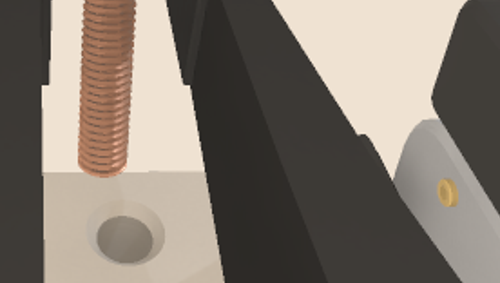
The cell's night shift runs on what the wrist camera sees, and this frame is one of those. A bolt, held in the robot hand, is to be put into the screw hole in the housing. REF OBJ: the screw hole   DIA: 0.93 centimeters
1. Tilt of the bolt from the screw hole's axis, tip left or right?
Right
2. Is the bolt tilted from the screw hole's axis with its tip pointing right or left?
Right
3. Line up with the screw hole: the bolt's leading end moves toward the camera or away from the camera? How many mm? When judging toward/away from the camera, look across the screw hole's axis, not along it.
1.8 mm toward
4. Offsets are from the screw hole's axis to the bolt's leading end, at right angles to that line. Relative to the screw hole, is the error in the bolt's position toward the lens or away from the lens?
Away from the lens
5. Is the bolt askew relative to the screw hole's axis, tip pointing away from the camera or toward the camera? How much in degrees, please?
13.3° toward
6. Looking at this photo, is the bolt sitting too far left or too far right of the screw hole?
It's sitting too far left.
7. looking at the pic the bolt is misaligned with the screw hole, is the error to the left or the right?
to the left
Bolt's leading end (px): x=102, y=164
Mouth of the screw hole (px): x=125, y=231
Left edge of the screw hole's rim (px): x=97, y=228
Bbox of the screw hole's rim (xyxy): [97, 208, 153, 255]
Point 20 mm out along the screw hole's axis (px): x=134, y=142
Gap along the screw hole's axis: 12.8 mm
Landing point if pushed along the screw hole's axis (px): x=98, y=219
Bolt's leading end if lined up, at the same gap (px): x=131, y=176
